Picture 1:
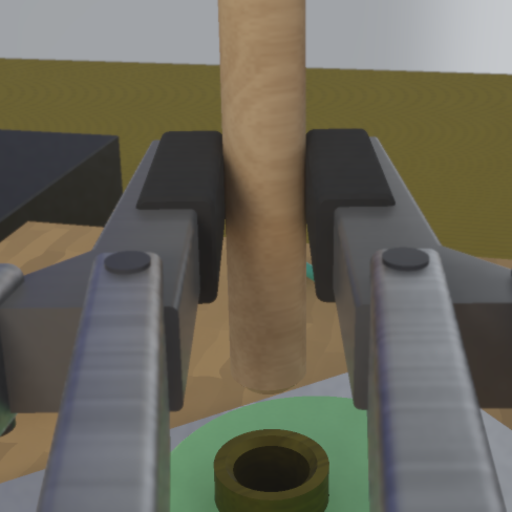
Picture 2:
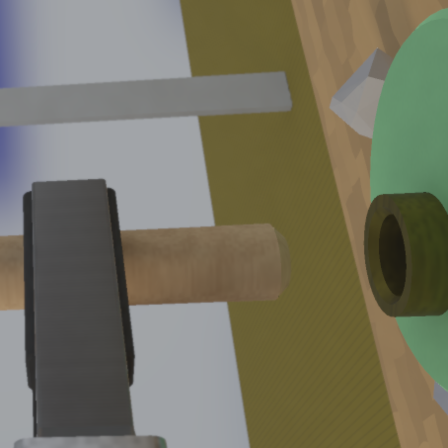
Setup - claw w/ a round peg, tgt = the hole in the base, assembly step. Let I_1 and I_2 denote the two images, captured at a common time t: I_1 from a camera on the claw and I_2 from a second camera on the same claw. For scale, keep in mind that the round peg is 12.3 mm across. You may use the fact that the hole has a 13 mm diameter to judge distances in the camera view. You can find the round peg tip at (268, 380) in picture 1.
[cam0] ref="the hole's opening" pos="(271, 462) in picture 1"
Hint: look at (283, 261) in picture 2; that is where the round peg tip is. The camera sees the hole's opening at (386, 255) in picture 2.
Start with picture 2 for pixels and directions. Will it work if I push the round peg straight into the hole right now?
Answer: Yes. It's lined up and straight, so push it straight in.
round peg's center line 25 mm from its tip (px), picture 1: (266, 238)
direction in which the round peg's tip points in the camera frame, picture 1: [0.02, 0.94, 0.34]
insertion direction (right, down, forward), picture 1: [0.02, 0.94, 0.34]
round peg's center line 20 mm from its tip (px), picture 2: (158, 266)
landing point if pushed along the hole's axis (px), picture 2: (386, 257)
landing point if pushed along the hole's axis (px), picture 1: (269, 463)
